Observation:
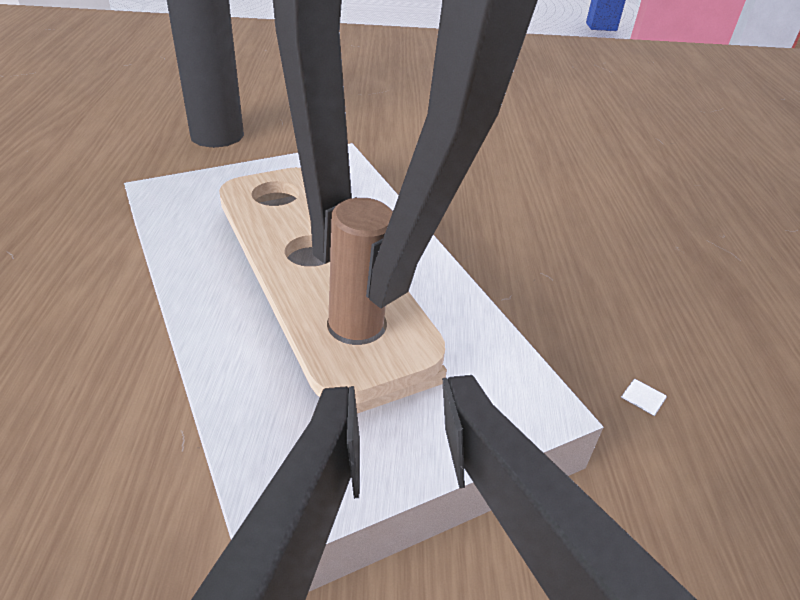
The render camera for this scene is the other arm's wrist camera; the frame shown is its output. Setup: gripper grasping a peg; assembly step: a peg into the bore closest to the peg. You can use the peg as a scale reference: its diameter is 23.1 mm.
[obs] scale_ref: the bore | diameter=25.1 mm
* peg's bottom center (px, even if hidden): (356, 321)
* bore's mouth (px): (357, 323)
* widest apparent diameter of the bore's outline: 60 px
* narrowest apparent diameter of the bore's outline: 41 px
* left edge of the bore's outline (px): (326, 323)
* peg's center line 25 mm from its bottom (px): (359, 277)
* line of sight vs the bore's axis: 47°
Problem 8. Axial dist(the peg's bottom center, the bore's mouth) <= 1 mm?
yes
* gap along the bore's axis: 0.8 mm
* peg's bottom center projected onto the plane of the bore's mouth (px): (356, 323)
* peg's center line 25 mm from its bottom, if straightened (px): (356, 275)
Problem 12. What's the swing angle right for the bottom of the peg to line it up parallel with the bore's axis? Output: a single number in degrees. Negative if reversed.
3
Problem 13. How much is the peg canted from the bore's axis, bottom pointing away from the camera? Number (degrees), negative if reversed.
3
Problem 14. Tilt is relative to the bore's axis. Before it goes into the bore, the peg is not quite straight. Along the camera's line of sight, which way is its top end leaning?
Toward the camera
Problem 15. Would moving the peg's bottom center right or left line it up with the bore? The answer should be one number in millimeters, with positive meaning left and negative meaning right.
-0.4
